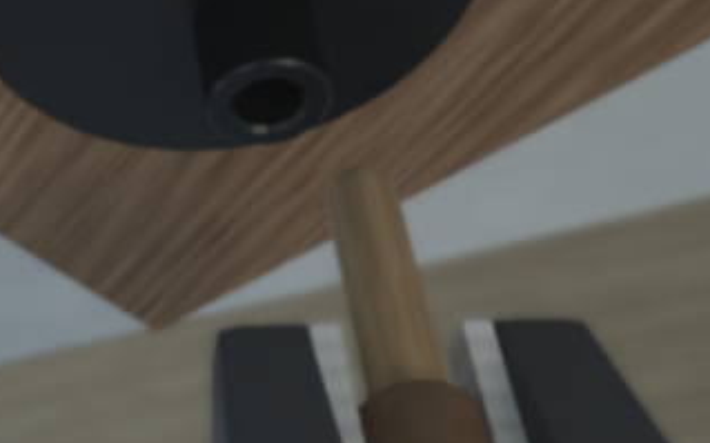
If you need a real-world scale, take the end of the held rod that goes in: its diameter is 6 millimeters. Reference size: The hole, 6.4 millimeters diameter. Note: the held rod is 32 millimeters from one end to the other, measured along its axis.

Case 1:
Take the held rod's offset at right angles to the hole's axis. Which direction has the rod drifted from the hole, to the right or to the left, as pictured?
It has drifted to the right.

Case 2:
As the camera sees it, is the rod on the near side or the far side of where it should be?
the near side
